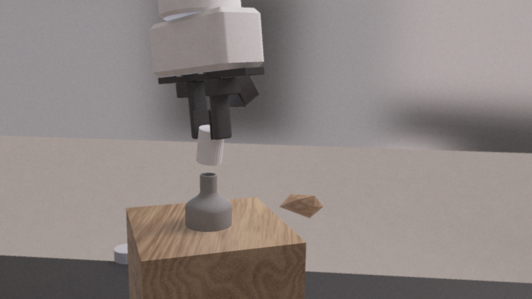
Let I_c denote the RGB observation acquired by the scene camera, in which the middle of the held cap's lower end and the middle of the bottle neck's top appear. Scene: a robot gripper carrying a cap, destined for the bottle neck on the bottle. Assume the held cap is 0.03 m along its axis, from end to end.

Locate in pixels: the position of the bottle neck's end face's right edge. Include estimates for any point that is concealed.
(217, 174)
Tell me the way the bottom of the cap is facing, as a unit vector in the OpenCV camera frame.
[-0.13, 0.94, 0.31]
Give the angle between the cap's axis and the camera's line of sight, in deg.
70
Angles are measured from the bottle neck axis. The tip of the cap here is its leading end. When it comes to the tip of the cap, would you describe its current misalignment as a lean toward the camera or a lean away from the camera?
Away
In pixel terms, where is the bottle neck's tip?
(208, 174)
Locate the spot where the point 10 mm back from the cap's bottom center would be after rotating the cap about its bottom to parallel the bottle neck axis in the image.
(208, 150)
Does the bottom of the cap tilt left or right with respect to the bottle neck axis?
Left
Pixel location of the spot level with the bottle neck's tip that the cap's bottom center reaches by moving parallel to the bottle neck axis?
(208, 174)
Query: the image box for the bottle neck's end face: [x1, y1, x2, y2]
[199, 172, 217, 176]
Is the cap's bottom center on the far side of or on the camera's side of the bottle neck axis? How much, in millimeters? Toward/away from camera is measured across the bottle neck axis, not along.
Unclear from this view: somewhere between 2 mm to the camera's side and 13 mm to the far side. A closer look or another angle would help.
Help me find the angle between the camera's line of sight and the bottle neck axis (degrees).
75
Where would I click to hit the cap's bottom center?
(208, 161)
